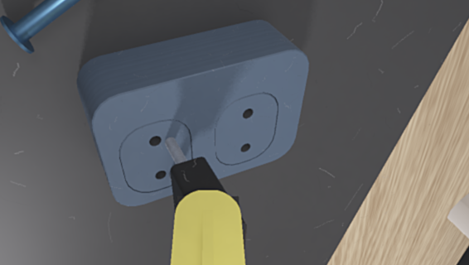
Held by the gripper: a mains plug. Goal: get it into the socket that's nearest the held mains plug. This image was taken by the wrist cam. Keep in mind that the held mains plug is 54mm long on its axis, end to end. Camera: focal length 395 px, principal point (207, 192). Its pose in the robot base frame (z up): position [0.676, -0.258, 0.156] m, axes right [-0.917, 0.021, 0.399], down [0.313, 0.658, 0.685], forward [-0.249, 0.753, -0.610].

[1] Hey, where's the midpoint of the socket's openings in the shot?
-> (158, 158)
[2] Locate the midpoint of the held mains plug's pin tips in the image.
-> (171, 158)
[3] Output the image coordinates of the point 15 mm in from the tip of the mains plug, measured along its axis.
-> (184, 182)
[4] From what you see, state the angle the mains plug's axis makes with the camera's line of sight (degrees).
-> 46
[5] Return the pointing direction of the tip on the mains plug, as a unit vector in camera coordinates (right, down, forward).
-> [-0.40, -0.68, 0.61]
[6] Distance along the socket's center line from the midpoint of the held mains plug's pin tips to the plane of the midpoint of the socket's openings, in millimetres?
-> 0.2 mm
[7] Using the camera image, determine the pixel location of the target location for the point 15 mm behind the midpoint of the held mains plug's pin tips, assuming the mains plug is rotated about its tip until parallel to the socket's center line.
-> (184, 182)
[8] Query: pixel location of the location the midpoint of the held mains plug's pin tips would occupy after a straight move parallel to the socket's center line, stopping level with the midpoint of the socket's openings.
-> (171, 158)
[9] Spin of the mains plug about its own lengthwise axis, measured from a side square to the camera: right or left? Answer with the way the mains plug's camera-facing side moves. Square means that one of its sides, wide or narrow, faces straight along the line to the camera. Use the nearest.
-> Right
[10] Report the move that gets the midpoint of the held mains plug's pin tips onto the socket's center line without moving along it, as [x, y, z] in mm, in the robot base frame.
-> [5.5, -1.9, 0.0]
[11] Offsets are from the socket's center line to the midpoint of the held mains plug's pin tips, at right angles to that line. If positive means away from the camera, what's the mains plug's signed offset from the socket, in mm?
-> +3.2 mm
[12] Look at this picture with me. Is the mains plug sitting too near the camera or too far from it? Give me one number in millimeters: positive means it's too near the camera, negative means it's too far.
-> -3.2 mm
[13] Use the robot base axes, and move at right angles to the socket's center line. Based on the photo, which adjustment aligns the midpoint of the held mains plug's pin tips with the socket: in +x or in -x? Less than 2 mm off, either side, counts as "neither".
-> +x
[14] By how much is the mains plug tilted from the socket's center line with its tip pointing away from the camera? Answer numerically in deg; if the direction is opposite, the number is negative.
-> 0
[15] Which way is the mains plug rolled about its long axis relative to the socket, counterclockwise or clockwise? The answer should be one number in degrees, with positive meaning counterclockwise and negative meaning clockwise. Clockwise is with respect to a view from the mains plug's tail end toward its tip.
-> -1
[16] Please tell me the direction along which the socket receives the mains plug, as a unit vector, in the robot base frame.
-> [0.00, 0.00, -1.00]
